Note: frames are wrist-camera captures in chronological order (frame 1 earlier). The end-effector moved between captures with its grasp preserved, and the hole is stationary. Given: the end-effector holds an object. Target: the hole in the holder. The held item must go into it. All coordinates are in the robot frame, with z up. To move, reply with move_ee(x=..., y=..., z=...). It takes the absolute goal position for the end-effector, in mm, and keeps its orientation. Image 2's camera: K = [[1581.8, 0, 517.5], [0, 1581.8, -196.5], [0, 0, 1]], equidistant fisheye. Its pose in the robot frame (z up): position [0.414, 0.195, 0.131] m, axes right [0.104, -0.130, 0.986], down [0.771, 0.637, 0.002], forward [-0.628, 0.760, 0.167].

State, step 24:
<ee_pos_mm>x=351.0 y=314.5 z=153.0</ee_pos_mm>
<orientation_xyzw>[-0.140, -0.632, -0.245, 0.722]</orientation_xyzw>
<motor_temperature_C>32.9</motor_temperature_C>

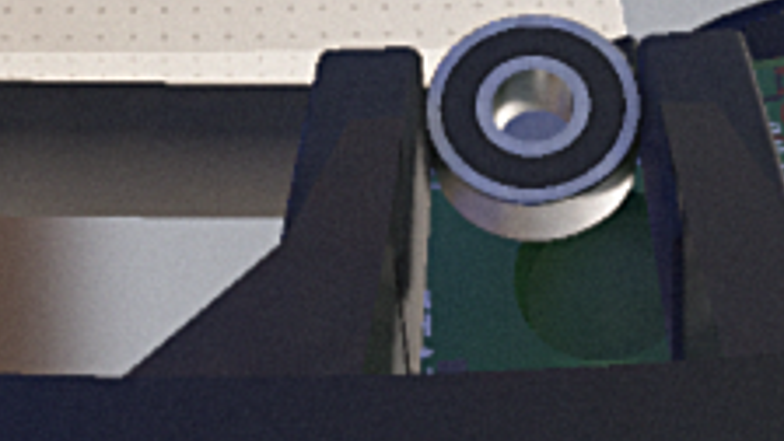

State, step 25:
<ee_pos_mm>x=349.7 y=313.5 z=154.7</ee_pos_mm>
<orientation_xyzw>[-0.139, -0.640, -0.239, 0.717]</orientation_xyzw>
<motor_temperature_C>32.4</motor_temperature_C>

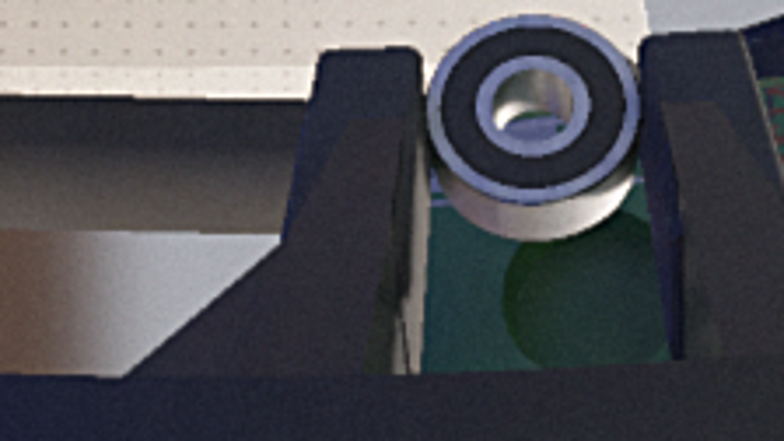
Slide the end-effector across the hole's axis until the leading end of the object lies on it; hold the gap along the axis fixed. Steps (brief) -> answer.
Now at x=349.7 y=313.5 z=154.7
Move by x=4.4 y=0.4 z=-0.4
x: 349.7 + 4.4 = 354.1
y: 313.5 + 0.4 = 313.9
z: 154.7 - 0.4 = 154.3
So: move_ee(x=354.1, y=313.9, z=154.3)

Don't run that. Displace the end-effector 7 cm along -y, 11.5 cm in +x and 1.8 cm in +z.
move_ee(x=464.7, y=243.5, z=172.7)
